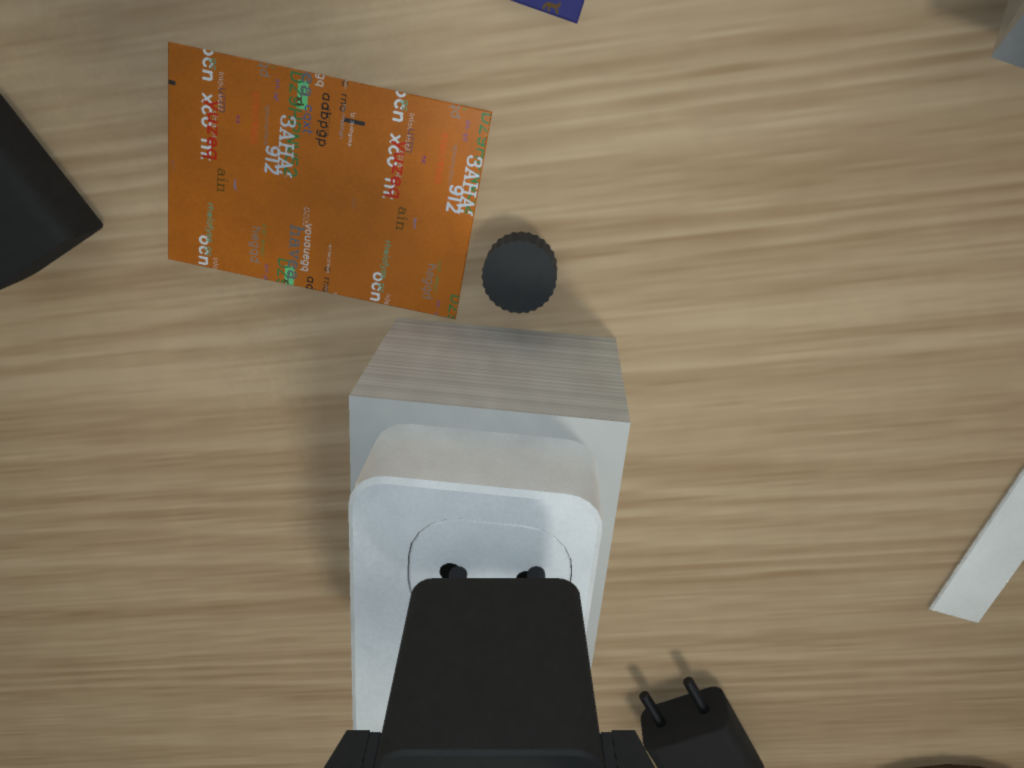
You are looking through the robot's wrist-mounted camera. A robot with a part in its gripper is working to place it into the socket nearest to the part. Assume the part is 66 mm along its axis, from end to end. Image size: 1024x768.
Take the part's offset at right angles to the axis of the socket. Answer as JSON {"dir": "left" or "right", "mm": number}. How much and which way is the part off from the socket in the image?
{"dir": "right", "mm": 1.9}
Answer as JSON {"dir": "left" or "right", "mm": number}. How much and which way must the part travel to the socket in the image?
{"dir": "left", "mm": 1.9}
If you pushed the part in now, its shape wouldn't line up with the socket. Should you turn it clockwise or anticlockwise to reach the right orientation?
Turn it clockwise.
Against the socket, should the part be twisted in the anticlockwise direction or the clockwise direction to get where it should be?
clockwise
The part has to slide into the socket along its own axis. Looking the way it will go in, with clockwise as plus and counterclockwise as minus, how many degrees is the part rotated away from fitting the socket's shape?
-4°
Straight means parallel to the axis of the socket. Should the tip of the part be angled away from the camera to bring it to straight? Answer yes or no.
no
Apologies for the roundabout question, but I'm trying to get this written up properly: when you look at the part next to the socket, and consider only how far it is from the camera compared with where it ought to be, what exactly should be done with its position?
Move it farther from the camera
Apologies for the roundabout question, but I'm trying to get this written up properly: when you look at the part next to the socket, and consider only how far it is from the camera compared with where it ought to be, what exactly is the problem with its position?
It's too close to the camera
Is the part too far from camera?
No
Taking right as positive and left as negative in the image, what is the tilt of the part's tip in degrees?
-3°
